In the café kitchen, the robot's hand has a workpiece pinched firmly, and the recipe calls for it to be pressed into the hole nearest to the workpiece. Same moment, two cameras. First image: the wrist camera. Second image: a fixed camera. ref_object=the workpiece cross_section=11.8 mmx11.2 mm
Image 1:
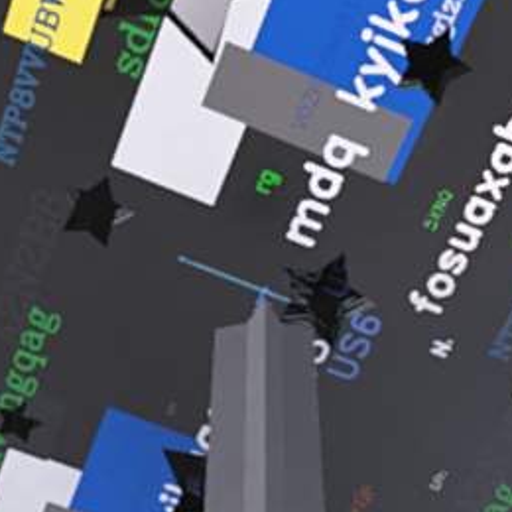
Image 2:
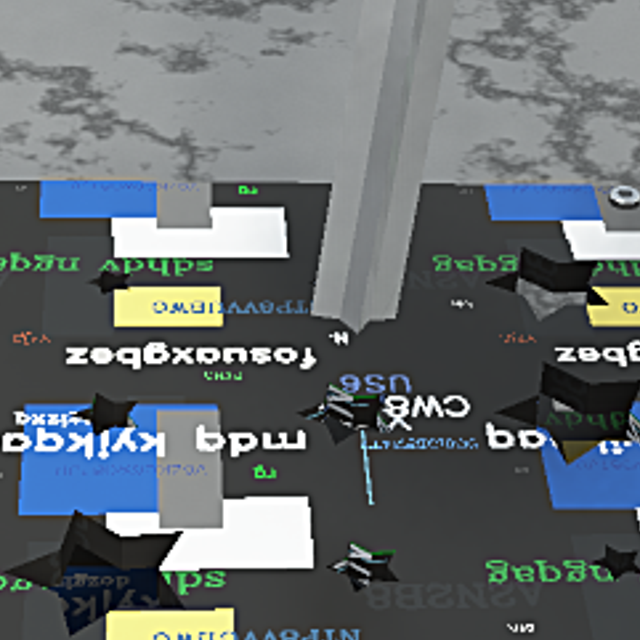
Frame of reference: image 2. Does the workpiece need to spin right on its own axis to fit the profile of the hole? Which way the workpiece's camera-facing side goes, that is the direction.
no
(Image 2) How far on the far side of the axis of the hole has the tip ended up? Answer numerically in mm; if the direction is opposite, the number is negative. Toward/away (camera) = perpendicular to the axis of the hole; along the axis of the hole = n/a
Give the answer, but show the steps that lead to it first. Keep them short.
Image 2: tip at (351, 309), hole at (348, 413)
Image 1: tip at (264, 342), hole at (321, 300)
Let g be the gap along the axis, d the offset away from image 2's camera, and s the offset to the right in image 2
s ≈ -0.5 mm
In image 2 it looks 14.3 mm out along the axis: 0.79 g + 0.61 d = 14.3
In image 1 it looks -7.3 mm across the axis (right is positive): 0.83 d - 0.55 s = -7.3
Solving: g = 25.1 mm, d = -9.1 mm
Answer: -9.1
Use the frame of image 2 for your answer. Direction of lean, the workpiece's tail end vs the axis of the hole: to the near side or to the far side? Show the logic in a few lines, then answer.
If it were straight, the workpiece would be seen about 55° from end-on
It's seen about 59° from end-on
Its tail end leans 59 - 55 = 4° to the far side, so its tip points to the near side
Answer: far side
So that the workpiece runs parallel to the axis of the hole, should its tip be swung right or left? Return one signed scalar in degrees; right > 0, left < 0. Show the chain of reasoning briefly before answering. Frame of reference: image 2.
Tip at (351, 309)
30 mm back along its center line: (385, 115)
If it were straight, that would be at (362, 120)
The difference has a component of 22.6 px right
At about 7.71 px/mm, that's 22.6 / 7.71 = 2.9 mm
Its tail end leans asin(2.9 / 30) = 6° that way, so its tip points left
Answer: +6
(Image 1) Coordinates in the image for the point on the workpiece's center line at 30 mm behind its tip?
(264, 493)
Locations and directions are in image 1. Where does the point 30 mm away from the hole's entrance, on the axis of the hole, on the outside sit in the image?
(328, 396)
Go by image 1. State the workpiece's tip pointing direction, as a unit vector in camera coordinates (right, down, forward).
[0.00, -0.59, 0.81]
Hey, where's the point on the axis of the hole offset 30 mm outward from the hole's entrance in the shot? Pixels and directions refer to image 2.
(358, 243)
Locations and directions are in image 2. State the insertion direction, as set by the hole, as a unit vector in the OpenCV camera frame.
[-0.08, 0.81, 0.58]
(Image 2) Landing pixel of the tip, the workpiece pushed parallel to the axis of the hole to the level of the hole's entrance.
(342, 451)
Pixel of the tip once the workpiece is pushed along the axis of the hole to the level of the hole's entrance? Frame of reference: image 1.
(266, 268)
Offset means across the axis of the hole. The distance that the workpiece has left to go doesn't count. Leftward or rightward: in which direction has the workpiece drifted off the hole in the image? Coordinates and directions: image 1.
Leftward
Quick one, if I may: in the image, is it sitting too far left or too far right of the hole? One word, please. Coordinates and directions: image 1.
left
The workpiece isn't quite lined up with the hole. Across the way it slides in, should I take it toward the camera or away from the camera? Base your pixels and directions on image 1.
away
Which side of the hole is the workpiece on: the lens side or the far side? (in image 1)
the lens side
